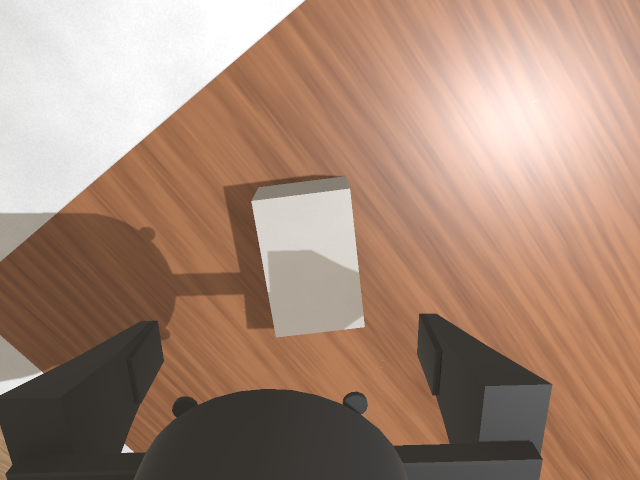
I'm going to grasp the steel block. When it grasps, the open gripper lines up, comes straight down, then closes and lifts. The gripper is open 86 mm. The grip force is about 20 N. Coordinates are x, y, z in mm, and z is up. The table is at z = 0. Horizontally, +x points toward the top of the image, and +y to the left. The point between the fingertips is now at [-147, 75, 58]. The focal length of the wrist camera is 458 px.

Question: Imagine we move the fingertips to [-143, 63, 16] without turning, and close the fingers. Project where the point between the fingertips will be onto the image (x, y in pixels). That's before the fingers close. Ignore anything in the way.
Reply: [323, 277]

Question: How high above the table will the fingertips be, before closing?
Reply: 16 mm

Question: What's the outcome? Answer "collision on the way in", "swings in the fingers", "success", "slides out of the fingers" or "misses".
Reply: success

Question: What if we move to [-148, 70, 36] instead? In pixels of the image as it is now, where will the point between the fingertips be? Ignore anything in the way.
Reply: [306, 308]

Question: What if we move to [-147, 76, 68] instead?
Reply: [286, 354]

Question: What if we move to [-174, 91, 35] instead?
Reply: [256, 366]
